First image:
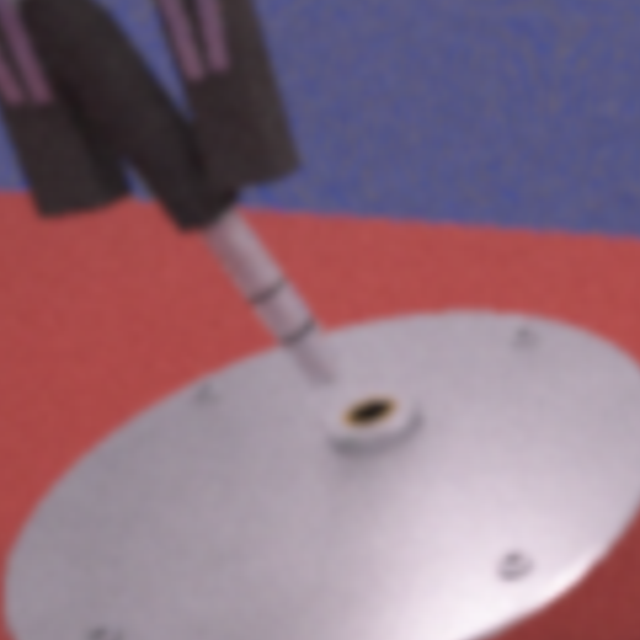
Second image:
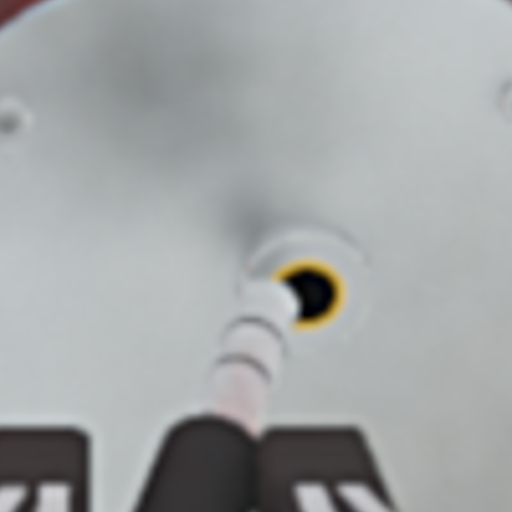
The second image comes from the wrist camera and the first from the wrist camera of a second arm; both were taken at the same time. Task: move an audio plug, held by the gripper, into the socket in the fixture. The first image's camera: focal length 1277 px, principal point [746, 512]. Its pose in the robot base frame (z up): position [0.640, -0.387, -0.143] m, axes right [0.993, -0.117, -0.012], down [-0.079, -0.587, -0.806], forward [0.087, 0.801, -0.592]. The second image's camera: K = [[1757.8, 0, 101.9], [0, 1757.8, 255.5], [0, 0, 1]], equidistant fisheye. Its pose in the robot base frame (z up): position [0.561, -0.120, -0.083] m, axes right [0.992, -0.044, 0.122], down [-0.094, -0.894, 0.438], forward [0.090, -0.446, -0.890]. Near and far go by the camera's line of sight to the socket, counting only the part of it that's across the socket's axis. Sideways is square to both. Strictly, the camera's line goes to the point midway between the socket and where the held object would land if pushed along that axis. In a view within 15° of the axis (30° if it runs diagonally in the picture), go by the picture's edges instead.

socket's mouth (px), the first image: [370, 412]
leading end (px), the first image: [330, 377]
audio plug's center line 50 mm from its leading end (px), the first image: [116, 84]
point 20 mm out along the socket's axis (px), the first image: [328, 298]
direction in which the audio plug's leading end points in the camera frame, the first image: [0.37, 0.71, 0.60]
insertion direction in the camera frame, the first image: [0.13, 0.79, 0.60]
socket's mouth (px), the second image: [306, 295]
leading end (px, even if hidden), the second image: [268, 302]
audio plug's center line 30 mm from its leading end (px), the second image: [212, 460]
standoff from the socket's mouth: 5.9 mm
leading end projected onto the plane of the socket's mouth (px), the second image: [263, 276]
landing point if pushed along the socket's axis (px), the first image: [343, 409]
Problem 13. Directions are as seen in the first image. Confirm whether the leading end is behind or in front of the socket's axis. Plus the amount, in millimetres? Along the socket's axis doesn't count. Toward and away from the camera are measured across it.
behind, 3.8 mm
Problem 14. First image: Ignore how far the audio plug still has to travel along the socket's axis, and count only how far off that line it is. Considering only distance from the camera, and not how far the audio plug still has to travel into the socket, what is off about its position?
It is too far from the camera
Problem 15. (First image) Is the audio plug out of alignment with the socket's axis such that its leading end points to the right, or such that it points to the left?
right
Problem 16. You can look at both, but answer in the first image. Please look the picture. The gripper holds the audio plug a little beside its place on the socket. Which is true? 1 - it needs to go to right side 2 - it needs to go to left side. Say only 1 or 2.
1
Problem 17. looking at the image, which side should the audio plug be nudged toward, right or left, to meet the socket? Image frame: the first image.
right
